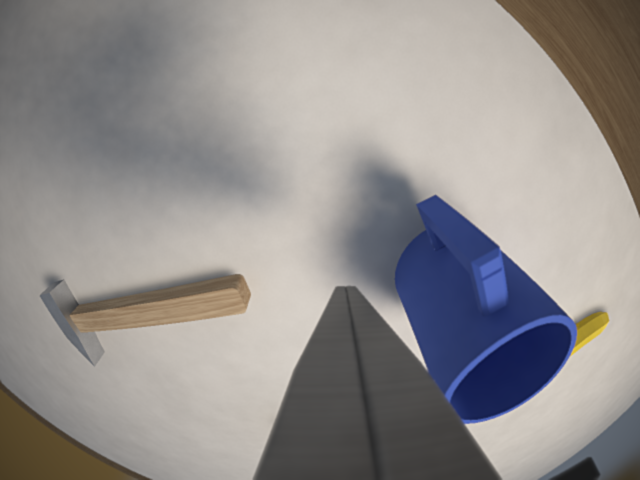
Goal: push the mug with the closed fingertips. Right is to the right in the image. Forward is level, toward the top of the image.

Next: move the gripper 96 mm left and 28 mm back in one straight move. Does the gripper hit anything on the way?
No

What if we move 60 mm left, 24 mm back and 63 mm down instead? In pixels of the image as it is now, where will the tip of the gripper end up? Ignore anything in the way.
(237, 264)

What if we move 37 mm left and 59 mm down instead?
(270, 231)
